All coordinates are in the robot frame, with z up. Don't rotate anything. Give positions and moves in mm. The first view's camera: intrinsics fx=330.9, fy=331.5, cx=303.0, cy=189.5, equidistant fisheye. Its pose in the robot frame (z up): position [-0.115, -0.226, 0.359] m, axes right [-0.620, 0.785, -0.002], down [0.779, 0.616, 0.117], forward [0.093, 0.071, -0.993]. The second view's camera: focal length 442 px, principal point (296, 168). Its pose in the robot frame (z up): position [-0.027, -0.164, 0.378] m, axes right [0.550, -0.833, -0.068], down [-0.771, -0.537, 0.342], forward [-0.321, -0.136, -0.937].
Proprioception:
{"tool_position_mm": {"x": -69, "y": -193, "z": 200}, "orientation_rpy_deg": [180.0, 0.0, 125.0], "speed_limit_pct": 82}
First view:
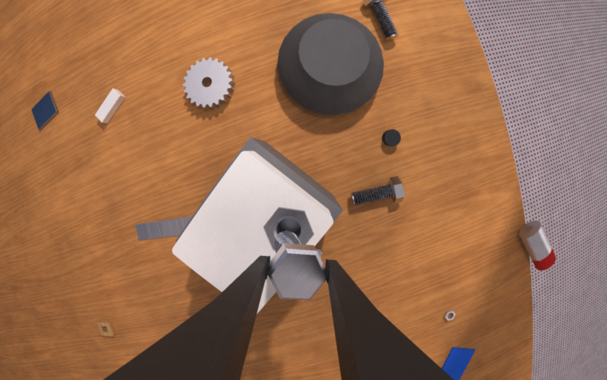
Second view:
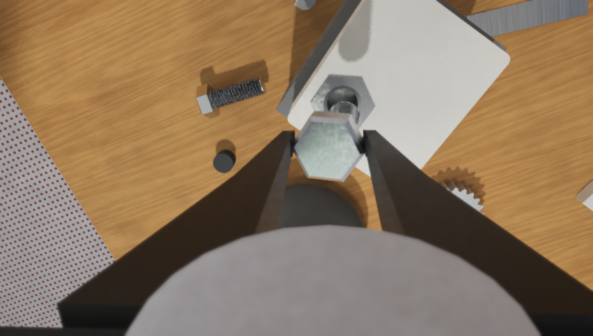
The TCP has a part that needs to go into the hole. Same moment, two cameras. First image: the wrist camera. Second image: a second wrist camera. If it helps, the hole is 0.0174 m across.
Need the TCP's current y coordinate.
-193

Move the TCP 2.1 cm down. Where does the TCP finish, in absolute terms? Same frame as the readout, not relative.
{"x": -69, "y": -193, "z": 179}
